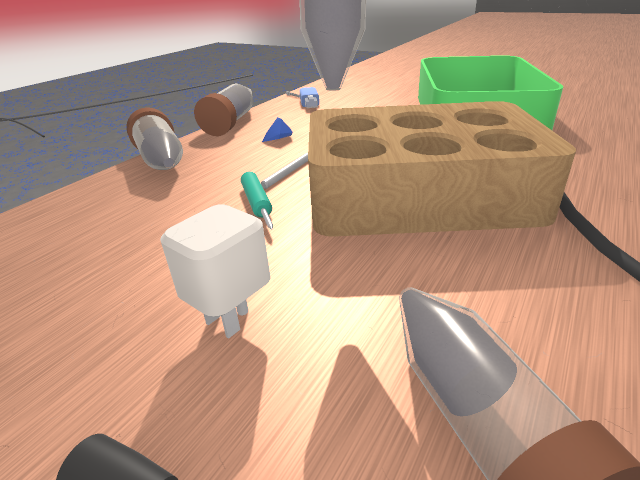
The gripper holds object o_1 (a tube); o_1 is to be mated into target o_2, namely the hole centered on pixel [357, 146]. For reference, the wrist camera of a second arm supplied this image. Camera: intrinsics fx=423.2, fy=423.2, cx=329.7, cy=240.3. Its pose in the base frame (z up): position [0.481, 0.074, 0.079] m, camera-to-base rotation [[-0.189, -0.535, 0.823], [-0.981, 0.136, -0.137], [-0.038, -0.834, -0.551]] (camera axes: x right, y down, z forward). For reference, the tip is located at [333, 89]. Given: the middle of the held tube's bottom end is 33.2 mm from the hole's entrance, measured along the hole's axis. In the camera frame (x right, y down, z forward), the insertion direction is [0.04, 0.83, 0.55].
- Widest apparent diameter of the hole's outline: 57 px
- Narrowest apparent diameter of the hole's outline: 21 px
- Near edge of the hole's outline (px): [358, 157]
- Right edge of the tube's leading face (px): [340, 89]
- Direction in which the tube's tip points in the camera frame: [0.01, 0.83, 0.56]
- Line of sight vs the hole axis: 69.1°
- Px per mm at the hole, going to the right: 1.9
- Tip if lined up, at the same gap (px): [357, 82]
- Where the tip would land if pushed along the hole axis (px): [335, 155]
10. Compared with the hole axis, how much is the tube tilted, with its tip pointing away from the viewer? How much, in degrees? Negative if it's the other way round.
0.5
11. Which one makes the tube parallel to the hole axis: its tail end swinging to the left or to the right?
Left
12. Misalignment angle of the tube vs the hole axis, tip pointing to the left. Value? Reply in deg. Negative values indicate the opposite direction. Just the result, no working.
1.9
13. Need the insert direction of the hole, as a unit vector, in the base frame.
[0.00, 0.00, -1.00]
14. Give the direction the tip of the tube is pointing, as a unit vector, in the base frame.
[0.02, 0.03, -1.00]
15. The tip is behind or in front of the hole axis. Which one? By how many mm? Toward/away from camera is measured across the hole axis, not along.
11.9 mm in front
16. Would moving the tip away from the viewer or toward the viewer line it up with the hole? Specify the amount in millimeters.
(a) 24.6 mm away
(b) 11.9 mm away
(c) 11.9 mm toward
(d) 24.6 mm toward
b
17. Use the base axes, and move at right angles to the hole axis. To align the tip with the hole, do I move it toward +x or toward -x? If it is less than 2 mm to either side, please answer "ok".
+x
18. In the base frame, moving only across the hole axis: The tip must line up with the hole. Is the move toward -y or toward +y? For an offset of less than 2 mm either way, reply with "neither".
-y
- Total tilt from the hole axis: 1.9°
